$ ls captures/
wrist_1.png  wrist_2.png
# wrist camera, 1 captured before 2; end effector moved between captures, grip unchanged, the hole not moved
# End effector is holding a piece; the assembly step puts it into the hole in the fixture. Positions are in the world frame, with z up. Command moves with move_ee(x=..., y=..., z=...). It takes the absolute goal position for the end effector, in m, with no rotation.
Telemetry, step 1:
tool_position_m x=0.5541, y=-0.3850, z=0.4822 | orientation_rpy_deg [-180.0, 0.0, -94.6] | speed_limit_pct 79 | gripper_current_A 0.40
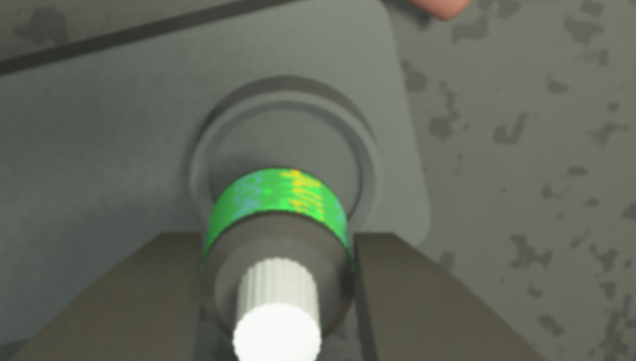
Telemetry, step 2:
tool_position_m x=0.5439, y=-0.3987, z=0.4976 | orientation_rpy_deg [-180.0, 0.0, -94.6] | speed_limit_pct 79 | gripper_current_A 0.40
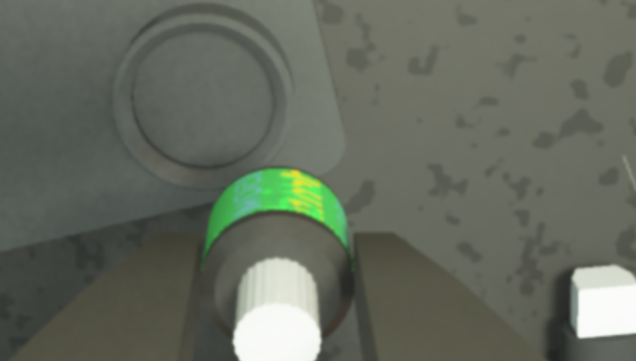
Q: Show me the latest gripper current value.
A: 0.40 A
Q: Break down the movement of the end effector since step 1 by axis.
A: x=-0.0102, y=-0.0137, z=0.0154
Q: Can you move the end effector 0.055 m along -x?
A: move_ee(x=0.4889, y=-0.3987, z=0.4976)
